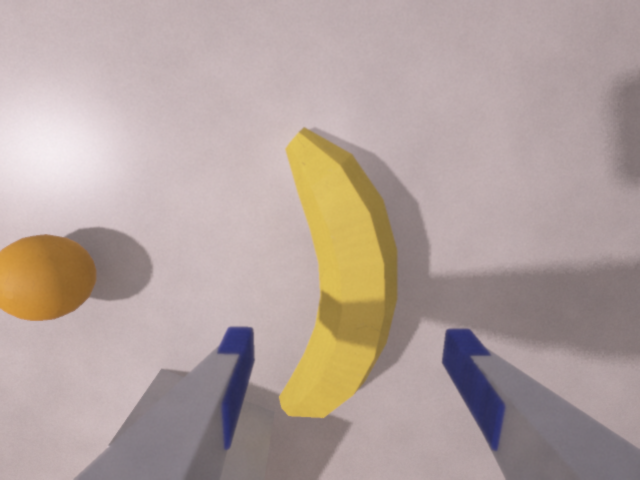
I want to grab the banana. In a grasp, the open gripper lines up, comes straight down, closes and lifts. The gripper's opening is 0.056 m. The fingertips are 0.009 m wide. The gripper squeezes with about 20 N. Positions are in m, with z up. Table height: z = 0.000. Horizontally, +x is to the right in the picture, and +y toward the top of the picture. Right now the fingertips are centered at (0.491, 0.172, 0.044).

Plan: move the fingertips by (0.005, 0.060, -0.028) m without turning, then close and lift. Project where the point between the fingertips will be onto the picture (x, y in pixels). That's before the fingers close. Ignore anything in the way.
(360, 136)

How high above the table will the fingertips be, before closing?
0.015 m

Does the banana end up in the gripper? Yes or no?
No
